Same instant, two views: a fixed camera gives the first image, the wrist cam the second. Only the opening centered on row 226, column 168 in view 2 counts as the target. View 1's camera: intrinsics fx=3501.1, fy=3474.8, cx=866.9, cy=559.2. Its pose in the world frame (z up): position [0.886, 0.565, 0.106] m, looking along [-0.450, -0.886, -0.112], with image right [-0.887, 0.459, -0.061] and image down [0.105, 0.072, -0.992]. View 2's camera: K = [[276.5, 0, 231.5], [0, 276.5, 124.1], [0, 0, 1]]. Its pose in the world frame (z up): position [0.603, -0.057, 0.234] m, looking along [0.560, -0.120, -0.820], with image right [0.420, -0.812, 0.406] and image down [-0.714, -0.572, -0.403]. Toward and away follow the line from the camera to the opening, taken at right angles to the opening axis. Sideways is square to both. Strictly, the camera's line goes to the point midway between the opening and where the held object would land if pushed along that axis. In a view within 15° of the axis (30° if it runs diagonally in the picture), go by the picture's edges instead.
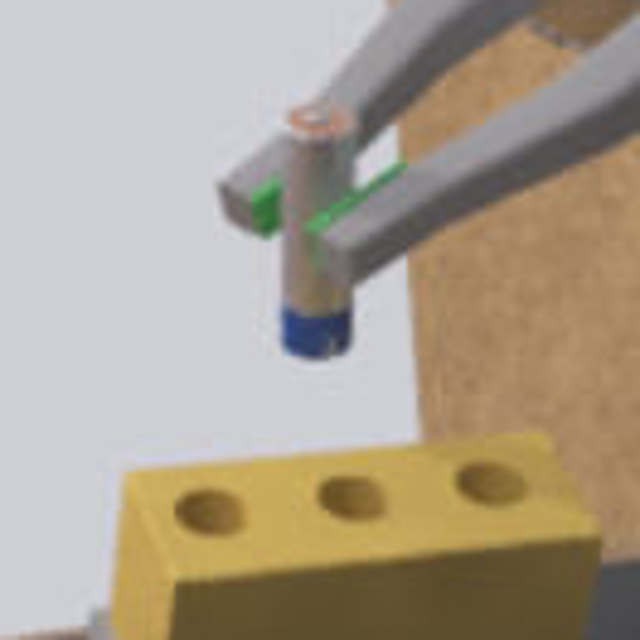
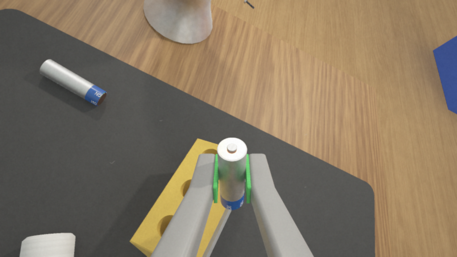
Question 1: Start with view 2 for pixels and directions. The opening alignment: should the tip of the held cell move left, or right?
Left
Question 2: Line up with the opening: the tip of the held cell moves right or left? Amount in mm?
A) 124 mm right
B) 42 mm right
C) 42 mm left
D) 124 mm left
C
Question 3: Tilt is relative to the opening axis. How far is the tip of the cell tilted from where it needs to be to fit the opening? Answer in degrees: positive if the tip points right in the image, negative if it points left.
-7°
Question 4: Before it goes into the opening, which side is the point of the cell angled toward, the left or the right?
It's angled toward the left.
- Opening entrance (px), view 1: [491, 484]
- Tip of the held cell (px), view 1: [316, 343]
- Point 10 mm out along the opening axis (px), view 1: [499, 445]
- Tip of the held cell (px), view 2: [232, 199]
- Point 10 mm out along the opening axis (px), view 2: [163, 219]
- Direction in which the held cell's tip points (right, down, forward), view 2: [0.00, 0.68, 0.73]
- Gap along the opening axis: 12 mm
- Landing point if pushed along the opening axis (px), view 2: [234, 208]
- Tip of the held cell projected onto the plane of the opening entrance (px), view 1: [309, 392]
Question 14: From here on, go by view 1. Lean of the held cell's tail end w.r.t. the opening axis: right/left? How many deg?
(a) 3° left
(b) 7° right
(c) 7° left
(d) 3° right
c
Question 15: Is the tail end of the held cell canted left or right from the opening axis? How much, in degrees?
7° left
